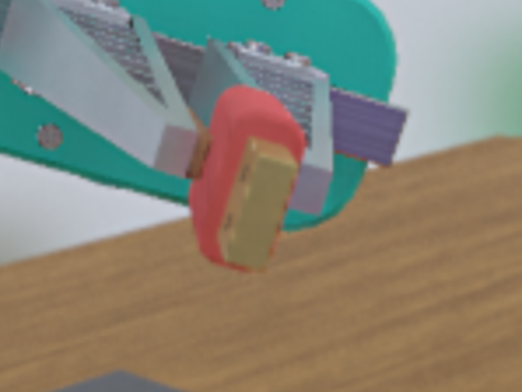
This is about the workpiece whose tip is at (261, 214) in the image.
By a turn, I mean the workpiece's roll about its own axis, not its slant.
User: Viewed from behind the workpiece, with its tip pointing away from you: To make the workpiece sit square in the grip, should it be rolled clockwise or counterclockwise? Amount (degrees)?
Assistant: 0 deg
